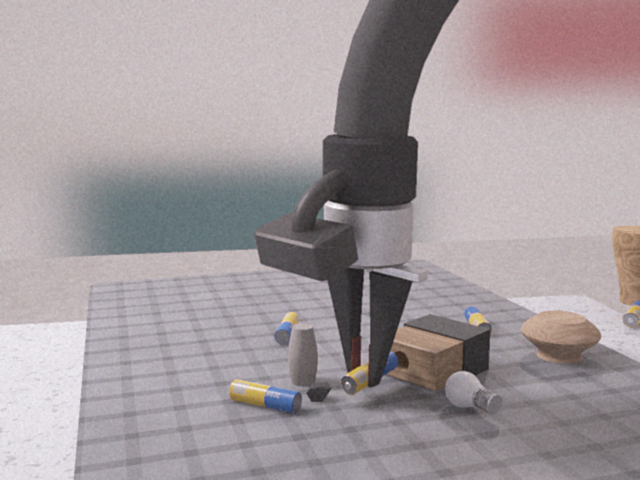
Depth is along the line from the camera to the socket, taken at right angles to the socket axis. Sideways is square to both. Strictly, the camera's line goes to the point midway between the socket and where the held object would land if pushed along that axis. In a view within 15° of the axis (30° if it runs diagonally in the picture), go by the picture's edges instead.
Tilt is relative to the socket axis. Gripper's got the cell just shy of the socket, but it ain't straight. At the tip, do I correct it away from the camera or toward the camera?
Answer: Toward
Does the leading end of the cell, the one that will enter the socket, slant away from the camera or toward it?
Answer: away
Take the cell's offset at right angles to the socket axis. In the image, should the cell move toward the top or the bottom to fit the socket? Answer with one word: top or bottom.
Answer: bottom
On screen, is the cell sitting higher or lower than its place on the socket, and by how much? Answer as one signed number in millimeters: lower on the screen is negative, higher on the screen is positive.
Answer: +4 mm
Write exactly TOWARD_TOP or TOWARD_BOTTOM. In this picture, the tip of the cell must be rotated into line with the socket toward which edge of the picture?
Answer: TOWARD_BOTTOM
